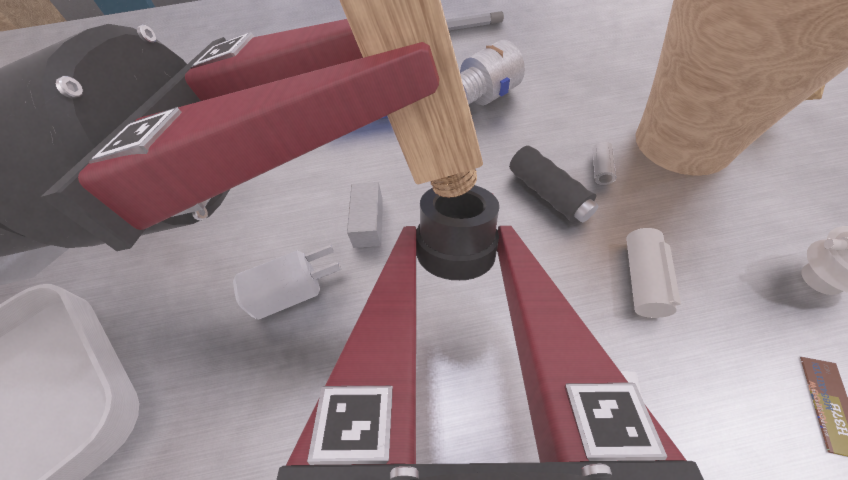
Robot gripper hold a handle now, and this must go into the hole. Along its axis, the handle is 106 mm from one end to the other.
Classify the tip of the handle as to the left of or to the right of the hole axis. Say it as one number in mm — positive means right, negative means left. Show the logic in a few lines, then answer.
Tip at (455, 182), hole at (459, 203)
Gap along the axis ≈ 8.3 mm
Pushed straight in, it lands at (454, 202)
Its miss has a component of 5.4 px left
Scale that way ≈ 2.83 px/mm
Offset = 5.4 / 2.83 = 1.9 mm
Answer: -1.9
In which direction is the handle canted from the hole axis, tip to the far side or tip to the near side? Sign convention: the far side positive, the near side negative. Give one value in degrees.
10
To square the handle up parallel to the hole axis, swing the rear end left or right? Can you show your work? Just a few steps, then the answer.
Tip at (455, 182)
50 mm back along its center line: (404, 30)
If it were straight, that would be at (465, 12)
The difference has a component of 58.3 px left
At about 3.95 px/mm, that's 58.3 / 3.95 = 14.8 mm
Its rear end leans asin(14.8 / 50) = 17° that way, so its tip points right
Answer: right
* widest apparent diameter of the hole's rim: 49 px
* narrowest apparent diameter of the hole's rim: 27 px
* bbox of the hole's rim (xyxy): [435, 190, 483, 217]
